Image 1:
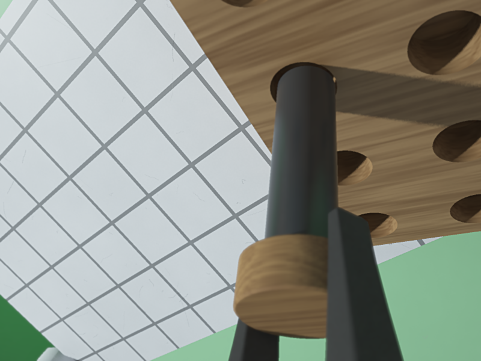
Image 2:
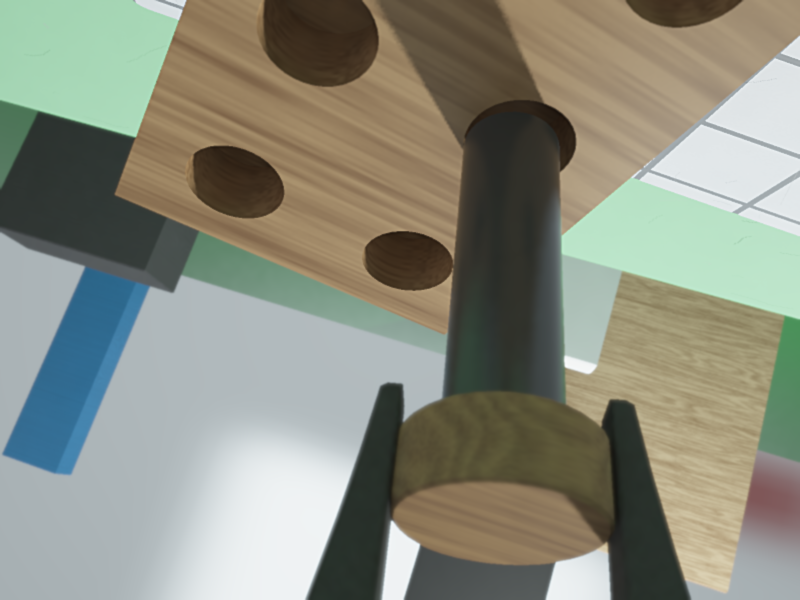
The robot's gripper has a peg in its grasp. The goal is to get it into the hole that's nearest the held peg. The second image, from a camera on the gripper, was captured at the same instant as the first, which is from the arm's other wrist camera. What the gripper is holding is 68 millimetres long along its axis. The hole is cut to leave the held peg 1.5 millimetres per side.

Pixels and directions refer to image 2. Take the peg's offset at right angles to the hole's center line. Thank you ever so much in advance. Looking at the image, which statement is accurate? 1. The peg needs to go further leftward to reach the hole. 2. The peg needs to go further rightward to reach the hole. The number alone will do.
2
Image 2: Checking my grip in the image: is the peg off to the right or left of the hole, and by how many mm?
Left, 1.5 mm
